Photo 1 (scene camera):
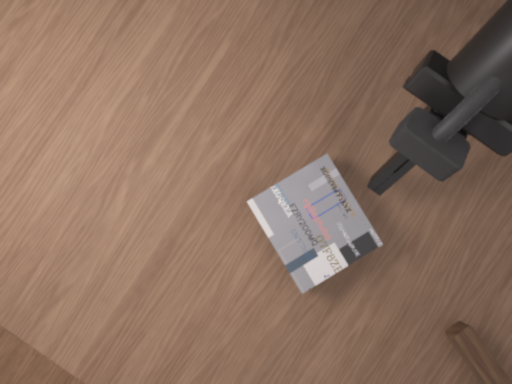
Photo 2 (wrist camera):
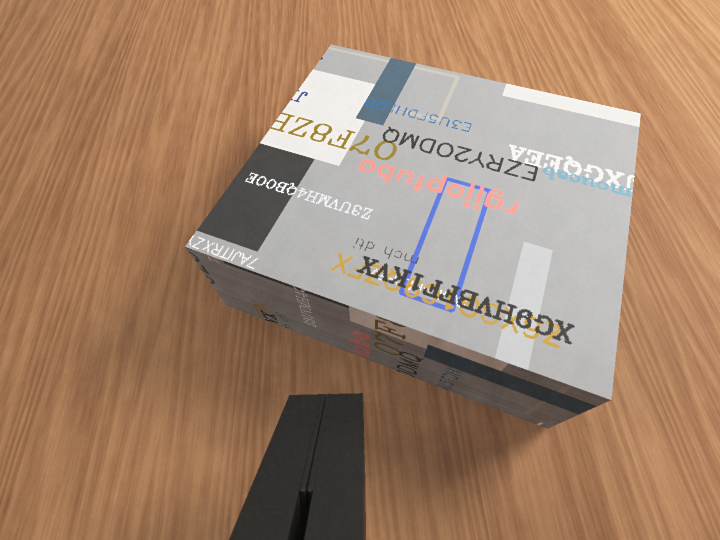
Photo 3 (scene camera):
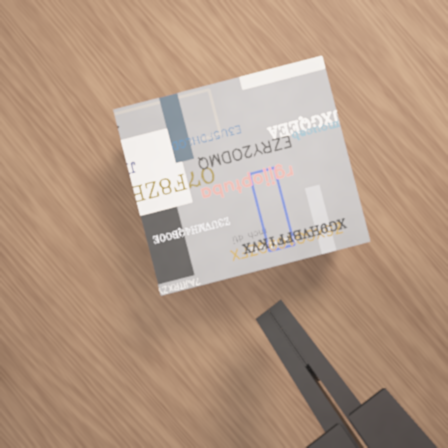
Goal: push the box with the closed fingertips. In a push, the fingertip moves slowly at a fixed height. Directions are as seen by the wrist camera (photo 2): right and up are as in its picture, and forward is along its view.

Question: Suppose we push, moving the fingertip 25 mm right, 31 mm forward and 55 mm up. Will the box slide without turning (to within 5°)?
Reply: Yes

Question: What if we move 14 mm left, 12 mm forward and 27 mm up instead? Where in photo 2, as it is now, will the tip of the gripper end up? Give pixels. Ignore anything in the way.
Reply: (280, 321)

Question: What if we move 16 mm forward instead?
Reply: (332, 412)

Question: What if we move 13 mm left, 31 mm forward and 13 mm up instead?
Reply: (296, 357)
